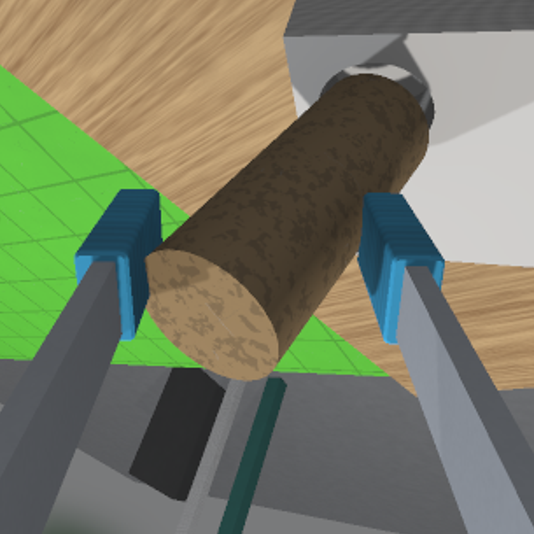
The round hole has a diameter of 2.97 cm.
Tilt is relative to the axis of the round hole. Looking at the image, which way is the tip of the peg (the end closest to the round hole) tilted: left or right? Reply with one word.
right
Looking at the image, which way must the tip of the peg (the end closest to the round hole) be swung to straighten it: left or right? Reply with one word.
left
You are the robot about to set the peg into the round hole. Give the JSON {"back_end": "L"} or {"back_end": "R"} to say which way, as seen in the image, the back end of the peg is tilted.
{"back_end": "L"}
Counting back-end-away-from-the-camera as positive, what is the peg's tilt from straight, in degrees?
-12 degrees
